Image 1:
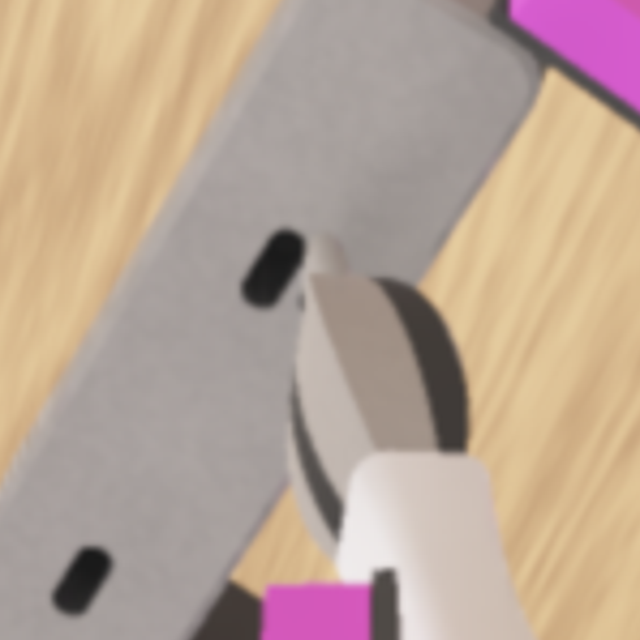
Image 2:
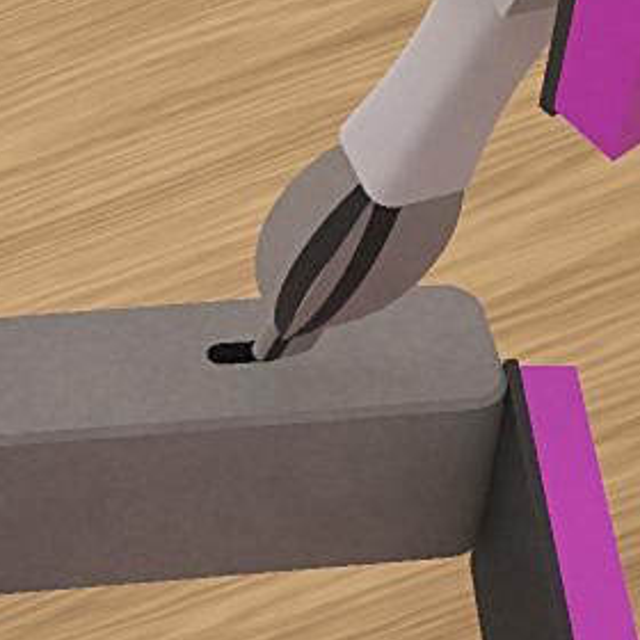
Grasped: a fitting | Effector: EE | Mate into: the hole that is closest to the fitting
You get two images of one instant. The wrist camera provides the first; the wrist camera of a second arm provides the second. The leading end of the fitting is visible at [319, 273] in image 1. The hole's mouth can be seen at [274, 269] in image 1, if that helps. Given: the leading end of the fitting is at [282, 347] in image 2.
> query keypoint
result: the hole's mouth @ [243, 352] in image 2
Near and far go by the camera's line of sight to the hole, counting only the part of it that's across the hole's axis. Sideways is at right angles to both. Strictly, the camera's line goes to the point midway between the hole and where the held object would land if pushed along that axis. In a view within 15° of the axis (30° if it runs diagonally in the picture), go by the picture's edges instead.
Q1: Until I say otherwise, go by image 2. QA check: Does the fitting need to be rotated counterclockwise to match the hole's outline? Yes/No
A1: No
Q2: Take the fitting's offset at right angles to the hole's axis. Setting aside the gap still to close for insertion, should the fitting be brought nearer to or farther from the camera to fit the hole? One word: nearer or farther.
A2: farther
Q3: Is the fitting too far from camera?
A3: No
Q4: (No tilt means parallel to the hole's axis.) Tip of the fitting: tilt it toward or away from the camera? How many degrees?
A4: Toward, 16°
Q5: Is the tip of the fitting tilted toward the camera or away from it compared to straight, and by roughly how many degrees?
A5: Away from the camera, 16°
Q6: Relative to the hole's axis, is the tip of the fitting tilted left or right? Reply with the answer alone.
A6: Left
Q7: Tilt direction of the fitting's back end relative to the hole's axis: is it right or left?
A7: Right
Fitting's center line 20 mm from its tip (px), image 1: [396, 479]
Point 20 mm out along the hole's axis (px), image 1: [178, 485]
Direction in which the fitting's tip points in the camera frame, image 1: [-0.22, -0.53, 0.82]
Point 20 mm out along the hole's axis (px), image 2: [254, 120]
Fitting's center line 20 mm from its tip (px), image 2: [383, 189]
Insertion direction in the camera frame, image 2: [0.02, 0.71, 0.70]
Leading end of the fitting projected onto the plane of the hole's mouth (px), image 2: [281, 368]
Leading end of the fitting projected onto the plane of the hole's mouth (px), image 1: [327, 253]
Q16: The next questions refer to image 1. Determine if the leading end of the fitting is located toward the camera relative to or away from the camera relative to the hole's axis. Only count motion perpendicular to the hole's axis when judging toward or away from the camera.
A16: Toward
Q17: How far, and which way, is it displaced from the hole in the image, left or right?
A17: 2 mm right
